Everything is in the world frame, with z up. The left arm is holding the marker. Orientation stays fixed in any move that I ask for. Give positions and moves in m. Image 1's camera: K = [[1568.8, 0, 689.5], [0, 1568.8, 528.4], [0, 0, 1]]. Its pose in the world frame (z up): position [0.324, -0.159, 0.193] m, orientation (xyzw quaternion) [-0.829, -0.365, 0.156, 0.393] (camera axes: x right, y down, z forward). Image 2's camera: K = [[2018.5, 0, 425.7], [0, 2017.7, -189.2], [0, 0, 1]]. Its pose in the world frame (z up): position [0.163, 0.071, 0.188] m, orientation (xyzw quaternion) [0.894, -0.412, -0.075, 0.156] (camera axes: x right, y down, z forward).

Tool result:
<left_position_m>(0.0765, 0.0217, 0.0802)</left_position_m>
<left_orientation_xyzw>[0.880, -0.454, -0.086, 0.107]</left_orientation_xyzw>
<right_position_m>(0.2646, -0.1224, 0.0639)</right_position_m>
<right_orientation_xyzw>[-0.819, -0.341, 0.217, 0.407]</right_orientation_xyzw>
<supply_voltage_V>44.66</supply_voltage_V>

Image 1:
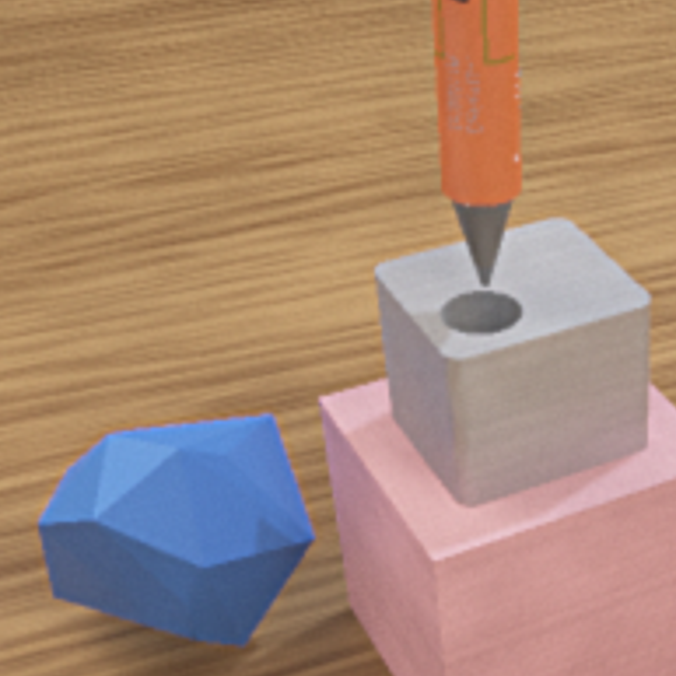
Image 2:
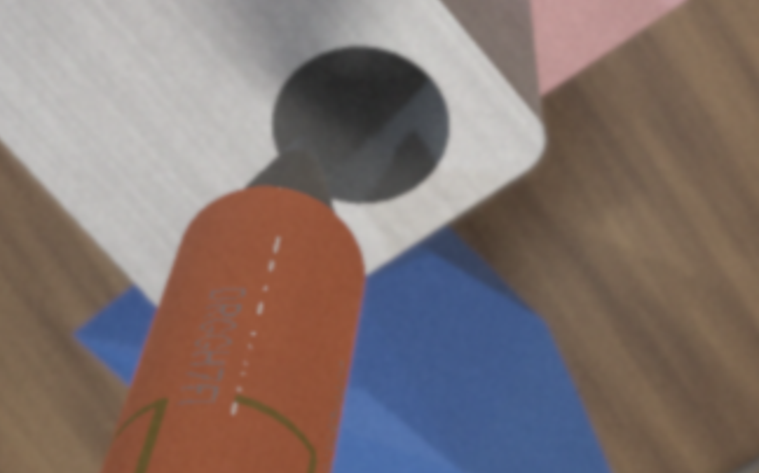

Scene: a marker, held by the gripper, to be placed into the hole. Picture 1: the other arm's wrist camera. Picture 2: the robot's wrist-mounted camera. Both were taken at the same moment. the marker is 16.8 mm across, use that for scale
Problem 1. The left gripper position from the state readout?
(0.0765, 0.0217, 0.0802)
